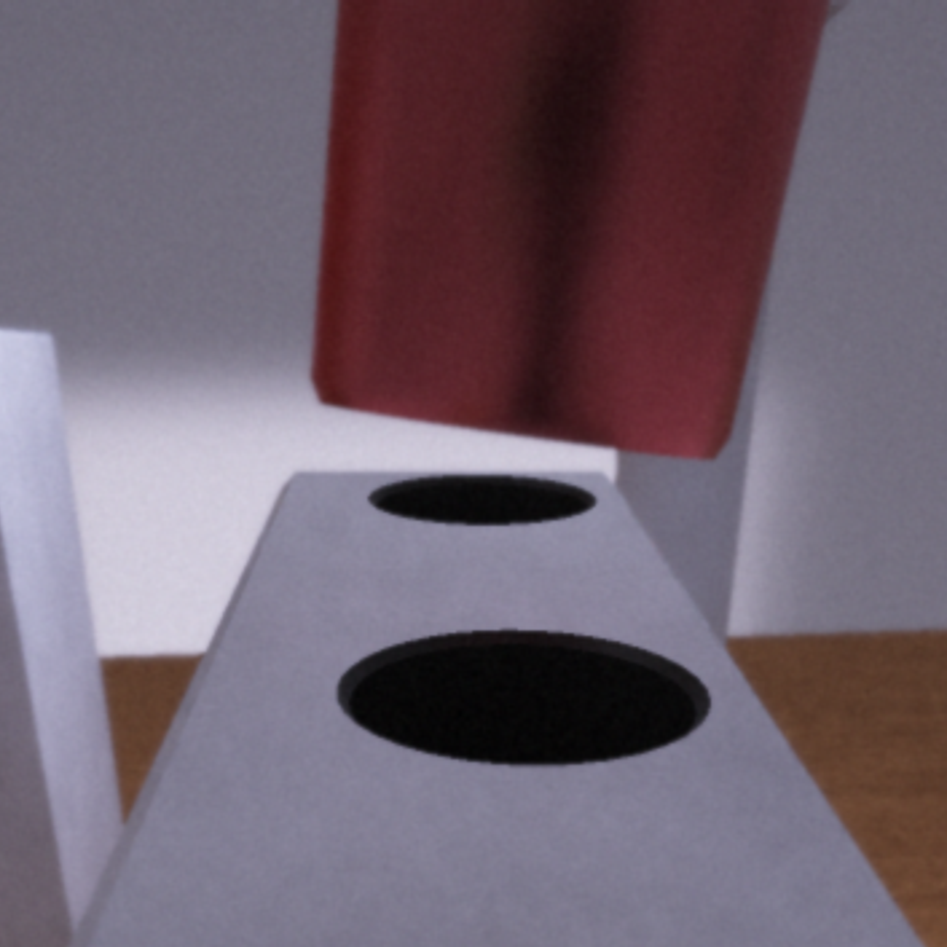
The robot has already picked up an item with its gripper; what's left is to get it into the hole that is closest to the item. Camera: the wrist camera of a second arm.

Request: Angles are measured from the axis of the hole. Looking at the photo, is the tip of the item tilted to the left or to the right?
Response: To the left.
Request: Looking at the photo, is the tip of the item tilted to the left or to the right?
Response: To the left.
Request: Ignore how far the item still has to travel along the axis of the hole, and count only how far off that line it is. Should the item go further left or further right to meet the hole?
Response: right
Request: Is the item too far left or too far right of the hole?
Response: left
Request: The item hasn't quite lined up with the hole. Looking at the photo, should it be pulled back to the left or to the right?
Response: It should be pulled back to the right.
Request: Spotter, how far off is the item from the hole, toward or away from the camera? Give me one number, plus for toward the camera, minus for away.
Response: +8.2 mm
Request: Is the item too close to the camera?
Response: Yes.
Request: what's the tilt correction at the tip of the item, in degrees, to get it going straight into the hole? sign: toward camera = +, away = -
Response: -8°
